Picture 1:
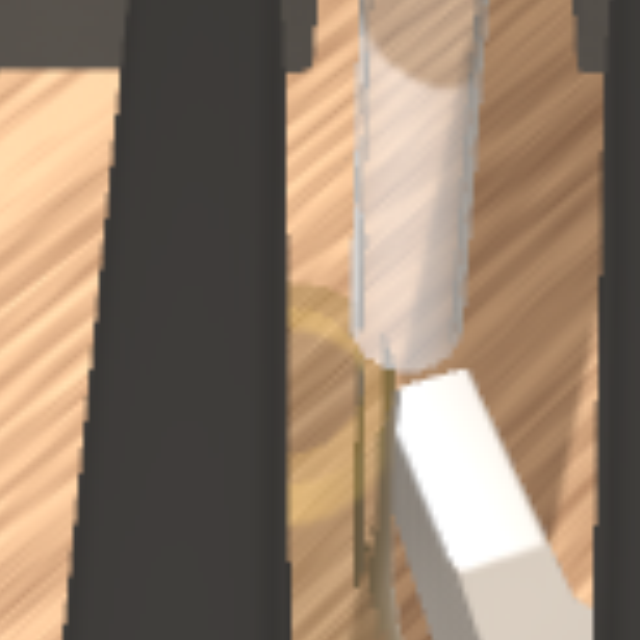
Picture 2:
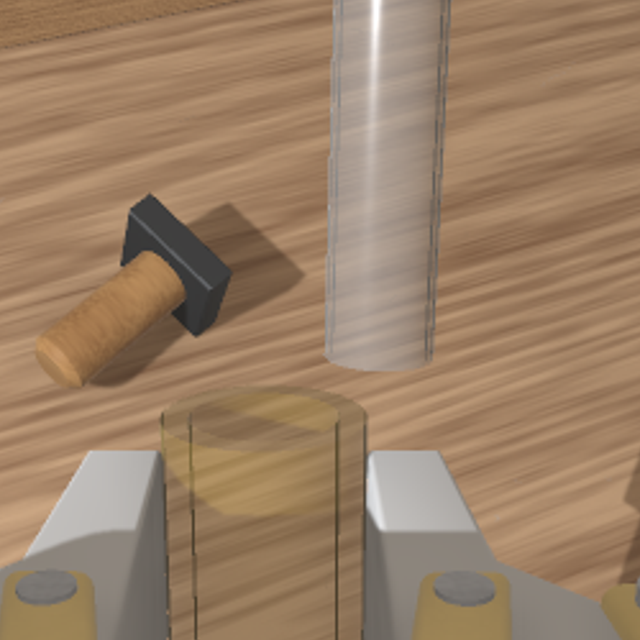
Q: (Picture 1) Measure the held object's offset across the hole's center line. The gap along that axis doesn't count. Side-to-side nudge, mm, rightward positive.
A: -11.6 mm
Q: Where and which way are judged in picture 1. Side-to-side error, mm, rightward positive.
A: 11.6 mm
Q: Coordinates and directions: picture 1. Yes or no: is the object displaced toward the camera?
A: No
